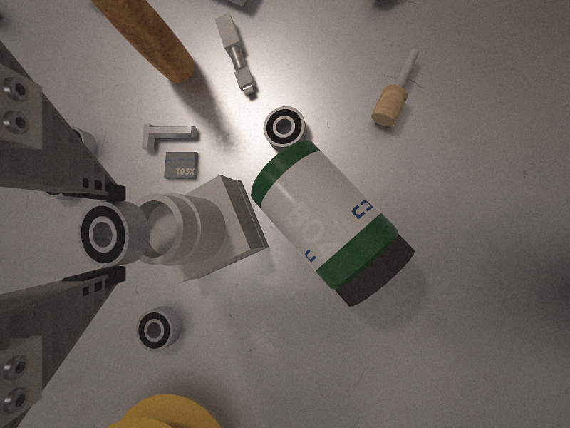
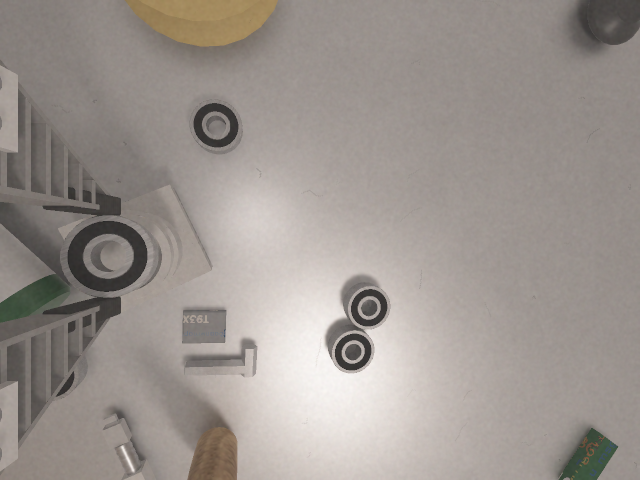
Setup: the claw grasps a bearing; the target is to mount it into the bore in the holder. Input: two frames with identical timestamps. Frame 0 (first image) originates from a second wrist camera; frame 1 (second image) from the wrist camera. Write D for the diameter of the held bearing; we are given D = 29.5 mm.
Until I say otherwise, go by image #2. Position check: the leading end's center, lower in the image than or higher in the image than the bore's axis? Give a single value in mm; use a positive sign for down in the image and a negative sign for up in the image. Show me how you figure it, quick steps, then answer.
Leading end at (116, 255), bore at (123, 257)
Gap along the axis ≈ 16.8 mm
Pushed straight in, it lands at (126, 252)
Its miss has a component of 4.4 px up in the image
Scale that way ≈ 2.33 px/mm
Offset = 4.4 / 2.33 = 1.9 mm
Final answer: -1.9

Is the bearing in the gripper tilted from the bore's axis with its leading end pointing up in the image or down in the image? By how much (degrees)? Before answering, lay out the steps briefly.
Leading end at (116, 255)
10 mm back along its center line: (109, 256)
If it were straight, that would be at (109, 258)
The difference has a component of 2.0 px up in the image
At about 2.8 px/mm, that's 2.0 / 2.8 = 0.7 mm
Its back end leans asin(0.7 / 10) = 4° that way, so its leading end points down in the image
Final answer: down, 4 degrees

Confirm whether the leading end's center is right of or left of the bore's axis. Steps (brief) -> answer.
Leading end at (116, 255), bore at (123, 257)
Gap along the axis ≈ 16.8 mm
Pushed straight in, it lands at (126, 252)
Its miss has a component of 3.1 px right
Scale that way ≈ 2.61 px/mm
Offset = 3.1 / 2.61 = 1.2 mm
Final answer: right

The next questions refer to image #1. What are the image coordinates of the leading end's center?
(124, 232)

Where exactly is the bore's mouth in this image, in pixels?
(153, 228)

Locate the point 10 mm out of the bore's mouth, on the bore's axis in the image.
(138, 228)

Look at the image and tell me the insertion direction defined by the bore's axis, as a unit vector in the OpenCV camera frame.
[0.29, 0.04, 0.95]

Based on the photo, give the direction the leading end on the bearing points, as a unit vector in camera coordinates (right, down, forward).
[0.29, -0.04, 0.95]

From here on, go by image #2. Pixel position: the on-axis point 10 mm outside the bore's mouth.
(118, 259)

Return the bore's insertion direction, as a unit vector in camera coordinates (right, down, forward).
[-0.29, -0.04, 0.95]

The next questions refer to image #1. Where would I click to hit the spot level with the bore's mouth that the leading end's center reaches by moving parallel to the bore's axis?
(151, 232)

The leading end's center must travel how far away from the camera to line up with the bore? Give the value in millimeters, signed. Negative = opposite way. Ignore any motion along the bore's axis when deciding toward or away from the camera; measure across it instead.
-1.2

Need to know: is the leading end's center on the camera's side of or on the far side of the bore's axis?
far side

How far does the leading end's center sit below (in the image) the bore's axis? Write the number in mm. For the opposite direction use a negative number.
+1.9

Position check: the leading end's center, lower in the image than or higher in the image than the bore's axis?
lower
